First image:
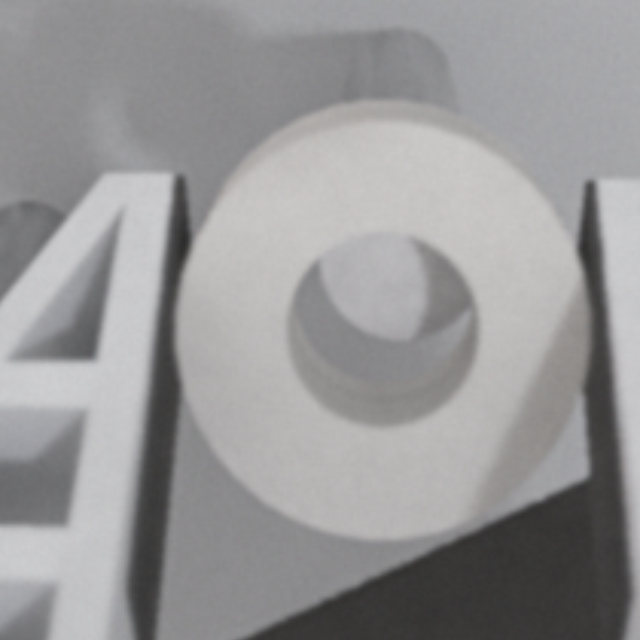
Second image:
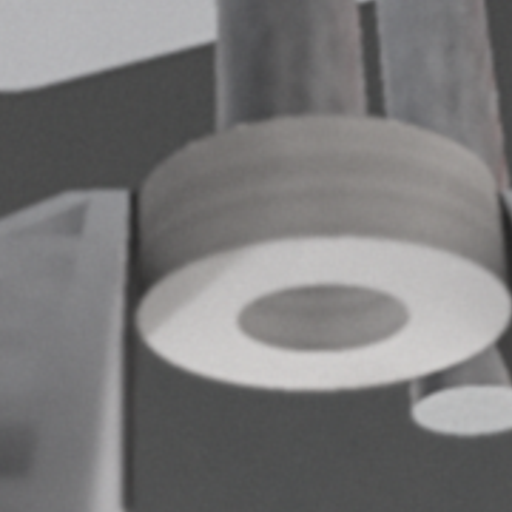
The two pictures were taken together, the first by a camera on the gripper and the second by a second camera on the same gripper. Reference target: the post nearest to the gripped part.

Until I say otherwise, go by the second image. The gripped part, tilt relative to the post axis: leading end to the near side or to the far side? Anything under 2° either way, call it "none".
none
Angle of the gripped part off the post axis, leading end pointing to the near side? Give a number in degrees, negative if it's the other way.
1
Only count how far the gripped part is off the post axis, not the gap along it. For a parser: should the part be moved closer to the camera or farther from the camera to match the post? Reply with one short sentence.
It should be moved farther from the camera.
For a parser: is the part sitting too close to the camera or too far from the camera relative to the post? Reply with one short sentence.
It is too close to the camera.
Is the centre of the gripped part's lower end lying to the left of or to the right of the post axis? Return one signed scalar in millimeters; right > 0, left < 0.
1.1
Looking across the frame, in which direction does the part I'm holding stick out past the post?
To the right.
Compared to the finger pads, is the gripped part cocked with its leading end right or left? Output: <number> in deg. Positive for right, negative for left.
0
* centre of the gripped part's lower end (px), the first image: (383, 291)
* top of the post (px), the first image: (403, 256)
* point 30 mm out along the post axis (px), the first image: (408, 476)
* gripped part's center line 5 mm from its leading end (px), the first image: (383, 318)
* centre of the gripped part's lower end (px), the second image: (316, 200)
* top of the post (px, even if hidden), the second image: (296, 209)
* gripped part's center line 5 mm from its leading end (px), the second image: (321, 284)
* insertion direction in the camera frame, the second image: [0.00, -0.79, 0.61]
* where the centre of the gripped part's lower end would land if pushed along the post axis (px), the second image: (316, 194)
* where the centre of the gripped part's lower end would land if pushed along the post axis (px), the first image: (383, 289)
